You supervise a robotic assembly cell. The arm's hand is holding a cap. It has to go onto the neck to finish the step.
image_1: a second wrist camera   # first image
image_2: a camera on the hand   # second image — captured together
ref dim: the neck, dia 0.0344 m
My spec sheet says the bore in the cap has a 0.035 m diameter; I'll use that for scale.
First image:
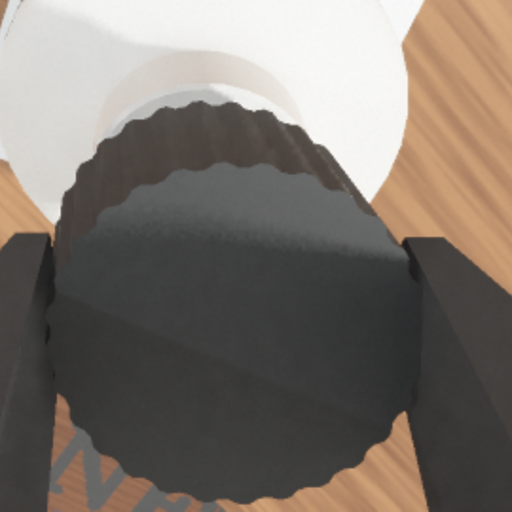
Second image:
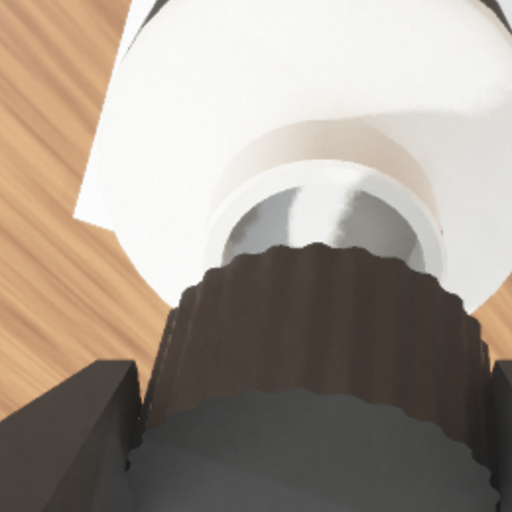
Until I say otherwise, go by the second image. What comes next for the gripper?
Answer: Tilt the cap's rear end 4.0° right and 8.7° towards the camera, pivoting on its leading end. Shift the cap 2 mm towards the camera. Then guide it straight on.
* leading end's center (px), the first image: (207, 248)
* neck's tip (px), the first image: (203, 188)
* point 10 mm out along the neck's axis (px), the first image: (207, 228)
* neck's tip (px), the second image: (322, 274)
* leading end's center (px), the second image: (324, 366)
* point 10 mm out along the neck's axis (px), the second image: (322, 318)
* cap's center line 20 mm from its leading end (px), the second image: (309, 507)
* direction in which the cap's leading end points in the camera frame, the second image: [0.09, -0.71, 0.70]
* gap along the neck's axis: 17 mm
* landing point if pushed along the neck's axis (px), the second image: (325, 286)
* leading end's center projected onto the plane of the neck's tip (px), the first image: (200, 177)
